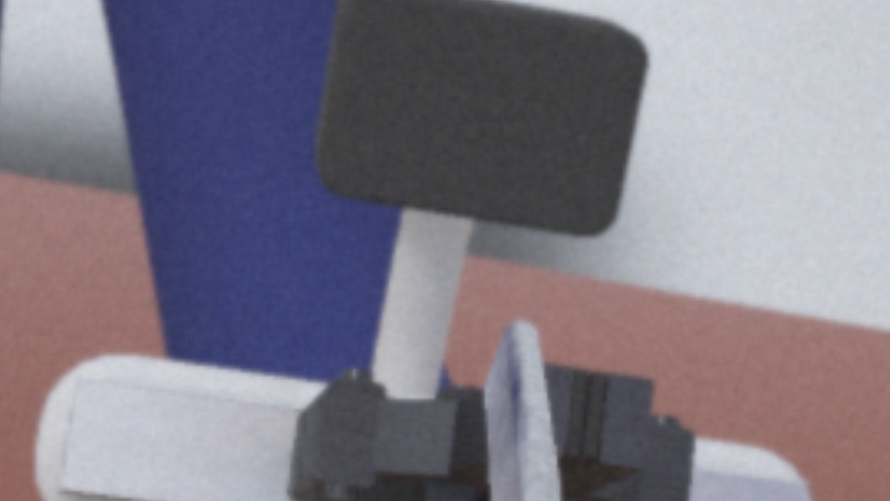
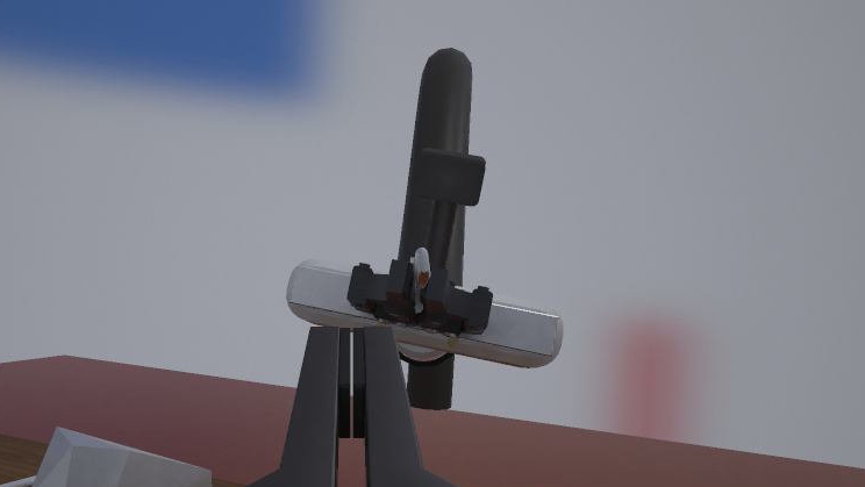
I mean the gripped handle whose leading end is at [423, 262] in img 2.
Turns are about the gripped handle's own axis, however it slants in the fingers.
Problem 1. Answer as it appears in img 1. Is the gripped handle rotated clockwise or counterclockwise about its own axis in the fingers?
Clockwise

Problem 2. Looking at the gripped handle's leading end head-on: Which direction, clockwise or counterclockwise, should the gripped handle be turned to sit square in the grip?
Clockwise

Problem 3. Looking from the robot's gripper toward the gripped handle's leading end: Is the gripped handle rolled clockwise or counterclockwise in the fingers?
Clockwise

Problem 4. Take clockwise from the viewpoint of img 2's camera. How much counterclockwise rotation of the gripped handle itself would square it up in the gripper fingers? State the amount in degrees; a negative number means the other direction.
-19
